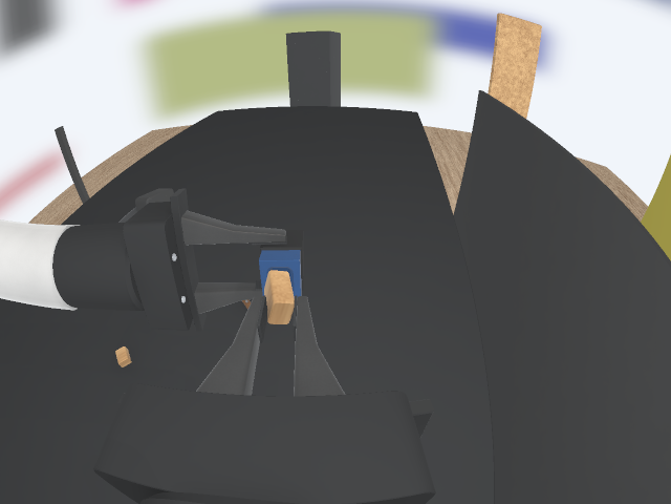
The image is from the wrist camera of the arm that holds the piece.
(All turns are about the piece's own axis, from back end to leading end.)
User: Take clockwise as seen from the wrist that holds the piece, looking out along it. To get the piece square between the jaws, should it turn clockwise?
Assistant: no
